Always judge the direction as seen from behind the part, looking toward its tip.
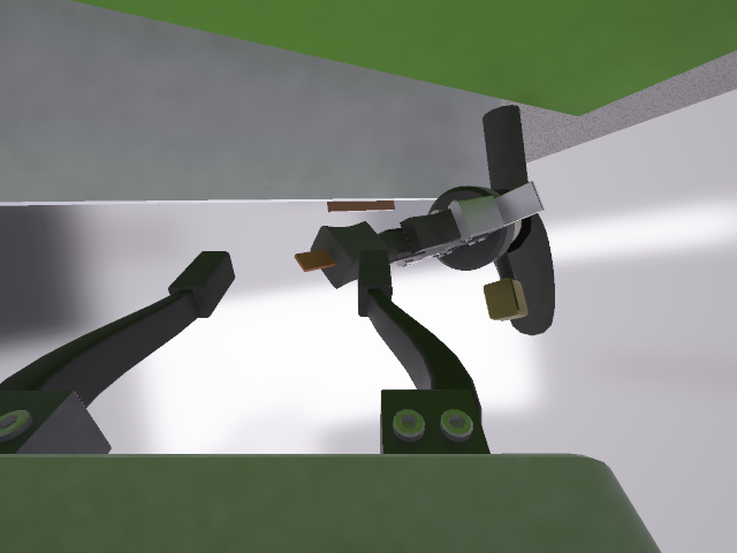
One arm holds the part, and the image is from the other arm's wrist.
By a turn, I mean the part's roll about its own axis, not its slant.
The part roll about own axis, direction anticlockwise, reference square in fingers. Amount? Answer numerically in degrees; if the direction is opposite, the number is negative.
-25
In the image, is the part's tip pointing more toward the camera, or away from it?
Toward
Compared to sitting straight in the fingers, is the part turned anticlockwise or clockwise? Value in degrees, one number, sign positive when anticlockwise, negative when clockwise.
-25
